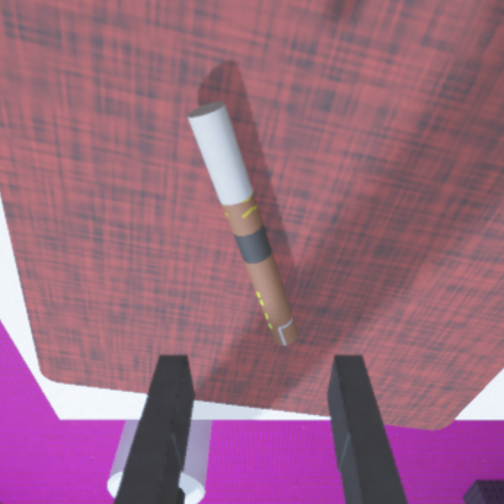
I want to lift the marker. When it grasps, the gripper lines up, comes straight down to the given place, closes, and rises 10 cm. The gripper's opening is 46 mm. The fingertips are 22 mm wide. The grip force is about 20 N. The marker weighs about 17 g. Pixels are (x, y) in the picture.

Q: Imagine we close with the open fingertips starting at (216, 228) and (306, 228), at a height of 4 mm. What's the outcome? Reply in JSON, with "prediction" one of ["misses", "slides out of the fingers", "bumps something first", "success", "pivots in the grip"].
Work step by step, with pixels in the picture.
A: Way in: clear.
The fingers overlap it by 12 mm from their tips.
Width at the pads: 20 mm
Once gripped, the pads press on it head-on.
Weight: about 17 g
Center of mass: (254, 245), 9 mm horizontally from the middle of where it's gripped
The pads can hold that.
Answer: {"prediction": "success"}
